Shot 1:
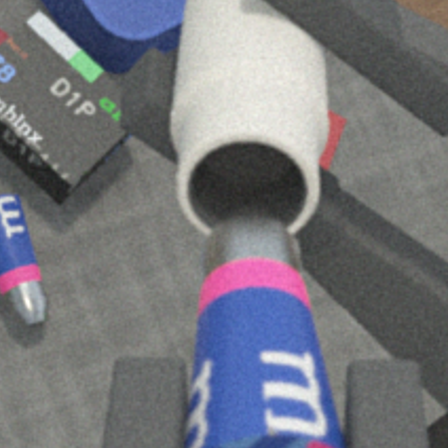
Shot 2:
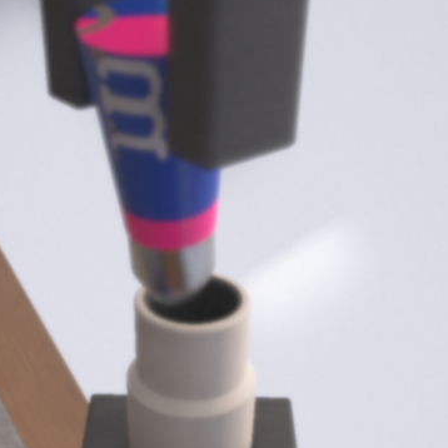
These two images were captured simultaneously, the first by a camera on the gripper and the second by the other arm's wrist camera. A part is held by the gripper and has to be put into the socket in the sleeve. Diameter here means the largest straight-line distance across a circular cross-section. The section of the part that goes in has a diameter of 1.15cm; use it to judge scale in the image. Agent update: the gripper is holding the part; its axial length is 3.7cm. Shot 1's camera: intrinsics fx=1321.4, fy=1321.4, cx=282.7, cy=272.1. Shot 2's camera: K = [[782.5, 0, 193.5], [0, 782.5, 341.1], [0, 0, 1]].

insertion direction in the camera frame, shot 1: [0.00, -0.62, 0.79]
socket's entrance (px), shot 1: (247,191)
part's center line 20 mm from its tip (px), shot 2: (166,162)
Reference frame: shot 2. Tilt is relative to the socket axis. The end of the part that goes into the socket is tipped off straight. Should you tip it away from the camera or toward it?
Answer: toward
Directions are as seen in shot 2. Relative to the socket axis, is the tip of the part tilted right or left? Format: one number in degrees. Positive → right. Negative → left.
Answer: 3.3
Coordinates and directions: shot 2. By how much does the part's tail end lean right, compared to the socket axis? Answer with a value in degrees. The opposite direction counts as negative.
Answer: -3.3
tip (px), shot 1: (247,226)
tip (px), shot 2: (175,290)
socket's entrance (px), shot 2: (192,297)
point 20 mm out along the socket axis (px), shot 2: (195,164)
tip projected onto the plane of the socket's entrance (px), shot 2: (175,305)
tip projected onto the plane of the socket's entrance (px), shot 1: (248,214)
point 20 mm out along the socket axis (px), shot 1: (243,299)
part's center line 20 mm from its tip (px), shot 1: (257,356)
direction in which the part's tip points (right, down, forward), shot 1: [-0.07, -0.72, 0.69]
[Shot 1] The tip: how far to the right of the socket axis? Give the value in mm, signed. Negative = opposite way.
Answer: 0.2
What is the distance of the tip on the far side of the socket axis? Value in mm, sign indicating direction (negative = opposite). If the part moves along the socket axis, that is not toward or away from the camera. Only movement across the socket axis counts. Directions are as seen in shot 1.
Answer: 3.3
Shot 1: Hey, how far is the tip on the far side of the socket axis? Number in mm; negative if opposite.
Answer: 3.3
